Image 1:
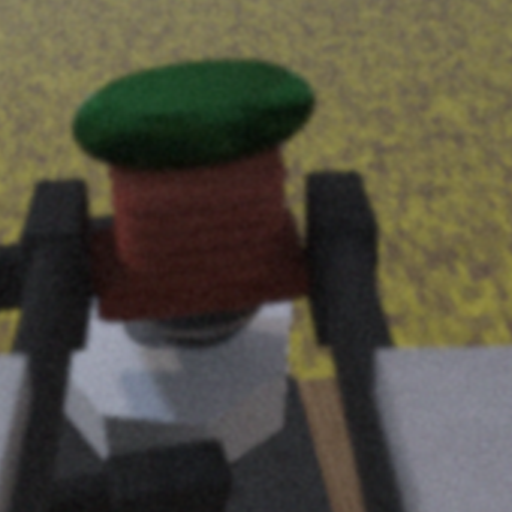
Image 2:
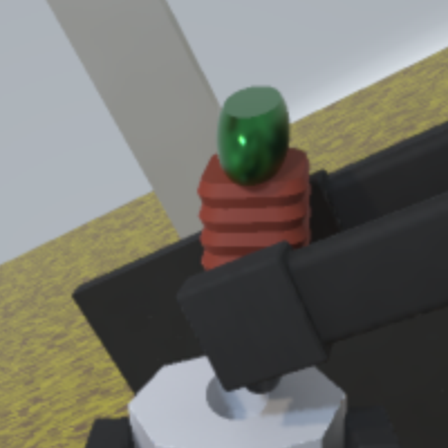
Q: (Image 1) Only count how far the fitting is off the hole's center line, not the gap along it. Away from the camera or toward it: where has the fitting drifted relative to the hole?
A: Toward it
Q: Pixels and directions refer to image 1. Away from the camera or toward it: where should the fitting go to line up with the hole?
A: Away from it
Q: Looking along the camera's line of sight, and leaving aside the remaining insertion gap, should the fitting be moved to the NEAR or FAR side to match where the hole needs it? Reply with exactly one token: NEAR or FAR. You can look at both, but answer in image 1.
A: FAR
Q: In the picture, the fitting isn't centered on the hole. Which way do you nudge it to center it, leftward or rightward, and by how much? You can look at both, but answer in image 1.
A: Leftward, 2 mm
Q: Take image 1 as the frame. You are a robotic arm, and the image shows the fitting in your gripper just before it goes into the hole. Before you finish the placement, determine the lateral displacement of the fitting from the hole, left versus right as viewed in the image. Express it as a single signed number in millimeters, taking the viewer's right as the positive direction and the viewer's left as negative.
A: +2 mm
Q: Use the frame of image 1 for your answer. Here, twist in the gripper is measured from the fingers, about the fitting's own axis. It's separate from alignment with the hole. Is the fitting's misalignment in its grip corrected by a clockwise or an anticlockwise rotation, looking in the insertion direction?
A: Clockwise
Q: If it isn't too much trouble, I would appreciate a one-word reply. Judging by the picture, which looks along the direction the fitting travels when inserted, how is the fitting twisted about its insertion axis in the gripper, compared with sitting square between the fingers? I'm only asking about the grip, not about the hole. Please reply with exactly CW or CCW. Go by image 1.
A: CCW
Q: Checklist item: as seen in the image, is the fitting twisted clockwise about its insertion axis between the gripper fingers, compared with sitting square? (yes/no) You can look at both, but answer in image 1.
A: No
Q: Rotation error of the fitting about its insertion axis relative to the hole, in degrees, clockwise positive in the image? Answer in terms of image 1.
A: +7
